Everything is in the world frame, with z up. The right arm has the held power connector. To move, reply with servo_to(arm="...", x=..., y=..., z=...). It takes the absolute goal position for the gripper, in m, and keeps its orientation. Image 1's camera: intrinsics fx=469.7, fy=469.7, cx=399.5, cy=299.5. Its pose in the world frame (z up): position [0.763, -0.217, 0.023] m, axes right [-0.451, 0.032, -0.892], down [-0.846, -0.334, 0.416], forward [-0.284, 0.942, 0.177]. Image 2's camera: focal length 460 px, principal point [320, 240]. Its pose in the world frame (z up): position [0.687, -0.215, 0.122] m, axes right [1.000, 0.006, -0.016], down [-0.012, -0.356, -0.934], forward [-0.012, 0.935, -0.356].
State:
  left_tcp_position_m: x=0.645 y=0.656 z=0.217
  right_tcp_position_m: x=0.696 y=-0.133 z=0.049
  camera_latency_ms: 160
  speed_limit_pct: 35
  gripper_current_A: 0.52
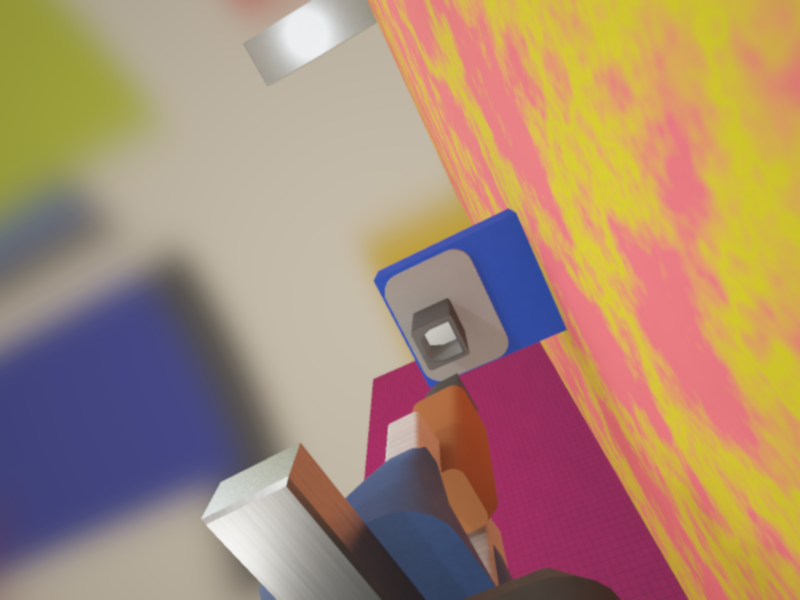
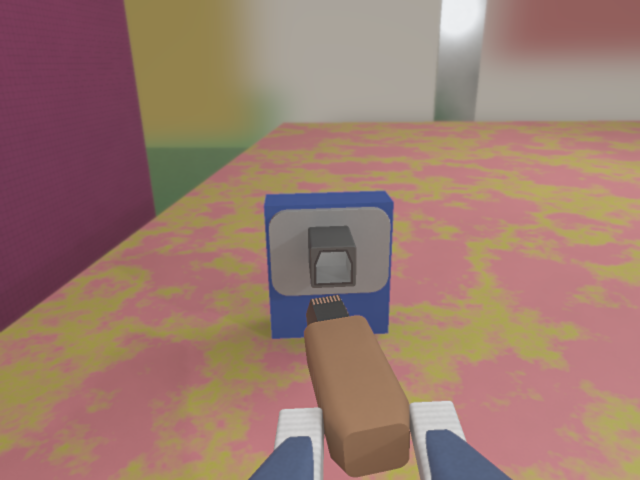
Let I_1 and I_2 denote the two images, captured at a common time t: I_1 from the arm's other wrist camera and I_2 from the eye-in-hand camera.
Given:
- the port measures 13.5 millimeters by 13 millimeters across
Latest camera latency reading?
160 ms

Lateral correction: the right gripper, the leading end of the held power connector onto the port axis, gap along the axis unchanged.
servo_to(arm="right", x=0.701, y=-0.133, z=0.049)
